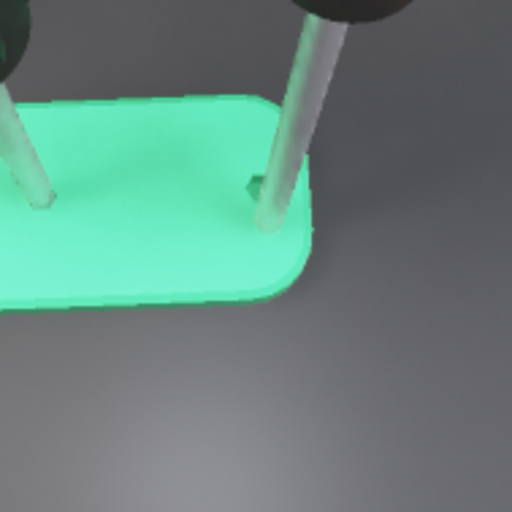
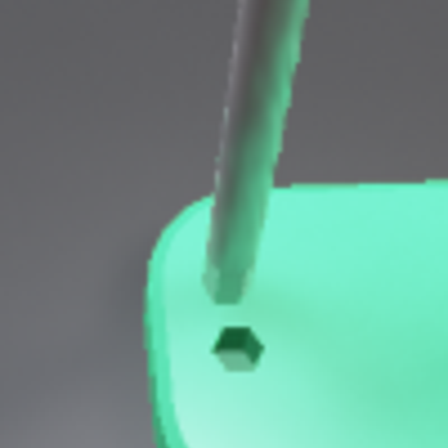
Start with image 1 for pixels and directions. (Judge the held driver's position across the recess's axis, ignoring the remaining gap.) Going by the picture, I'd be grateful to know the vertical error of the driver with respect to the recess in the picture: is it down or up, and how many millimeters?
Down, 5.9 mm
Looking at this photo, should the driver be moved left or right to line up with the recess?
It should be moved left.
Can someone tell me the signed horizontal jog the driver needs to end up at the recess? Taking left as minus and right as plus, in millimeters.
-0.9 mm
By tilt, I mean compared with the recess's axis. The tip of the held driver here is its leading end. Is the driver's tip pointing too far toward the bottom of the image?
Yes
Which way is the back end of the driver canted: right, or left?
It's canted right.
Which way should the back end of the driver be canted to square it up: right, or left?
It should be canted left.
